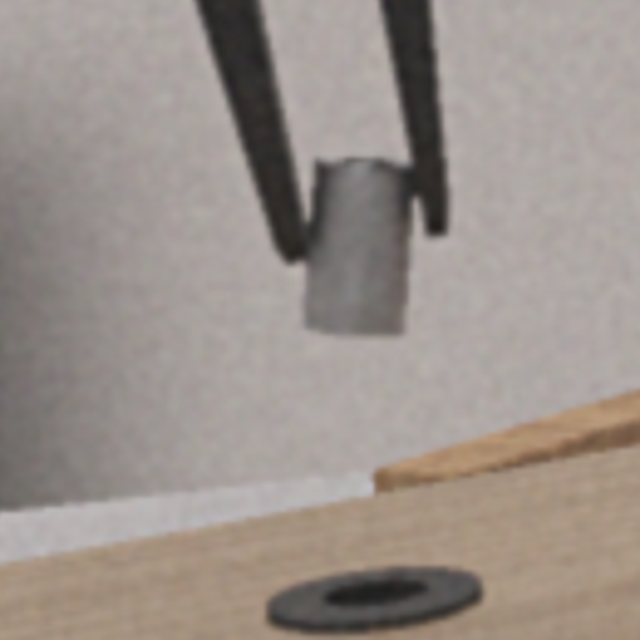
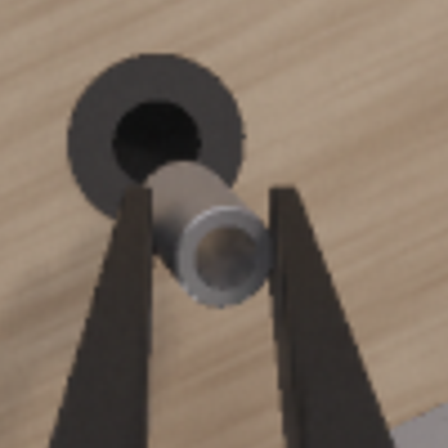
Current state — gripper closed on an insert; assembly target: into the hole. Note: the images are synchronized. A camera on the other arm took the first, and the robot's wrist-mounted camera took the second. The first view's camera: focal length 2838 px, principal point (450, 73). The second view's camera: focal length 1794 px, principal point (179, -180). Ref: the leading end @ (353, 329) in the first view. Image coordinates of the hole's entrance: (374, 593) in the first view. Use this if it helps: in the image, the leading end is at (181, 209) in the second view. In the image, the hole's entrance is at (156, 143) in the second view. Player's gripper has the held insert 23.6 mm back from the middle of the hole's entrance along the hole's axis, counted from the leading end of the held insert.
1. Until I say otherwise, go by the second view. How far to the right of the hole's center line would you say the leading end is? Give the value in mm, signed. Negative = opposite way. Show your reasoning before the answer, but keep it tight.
Leading end at (181, 209), hole at (156, 143)
Gap along the axis ≈ 23.6 mm
Pushed straight in, it lands at (162, 146)
Its miss has a component of 4.8 px to the right
Scale that way ≈ 9.22 px/mm
Offset = 4.8 / 9.22 = 0.5 mm
Answer: 0.5
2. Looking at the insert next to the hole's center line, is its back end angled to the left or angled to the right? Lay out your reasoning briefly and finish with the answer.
Leading end at (181, 209)
10 mm back along its center line: (210, 240)
If it were straight, that would be at (191, 241)
The difference has a component of 18.4 px to the right
At about 11.12 px/mm, that's 18.4 / 11.12 = 1.7 mm
Its back end leans asin(1.7 / 10) = 10° that way, so its leading end points to the left
Answer: Right
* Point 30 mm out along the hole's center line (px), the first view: (339, 258)
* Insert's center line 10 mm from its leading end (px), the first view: (361, 216)
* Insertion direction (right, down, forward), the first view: [0.10, 0.99, 0.05]
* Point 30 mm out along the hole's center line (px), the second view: (180, 225)
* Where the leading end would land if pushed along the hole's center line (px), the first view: (381, 593)
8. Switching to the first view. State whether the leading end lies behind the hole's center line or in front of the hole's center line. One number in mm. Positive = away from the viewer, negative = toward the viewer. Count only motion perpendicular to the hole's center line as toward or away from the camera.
-0.3
